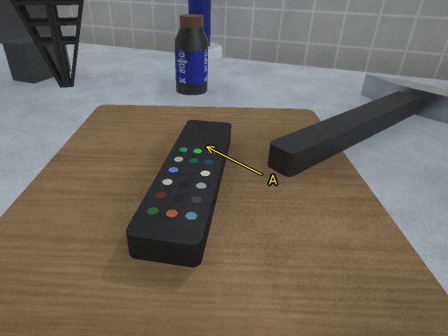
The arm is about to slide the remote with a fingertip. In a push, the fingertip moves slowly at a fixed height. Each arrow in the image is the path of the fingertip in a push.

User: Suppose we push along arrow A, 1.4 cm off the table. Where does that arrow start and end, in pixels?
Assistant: From [261, 174] to [206, 146]

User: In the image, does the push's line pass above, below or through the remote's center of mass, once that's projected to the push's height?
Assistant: Above it

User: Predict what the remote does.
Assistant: It slides, and turns counterclockwise by about 15° (seen from above).
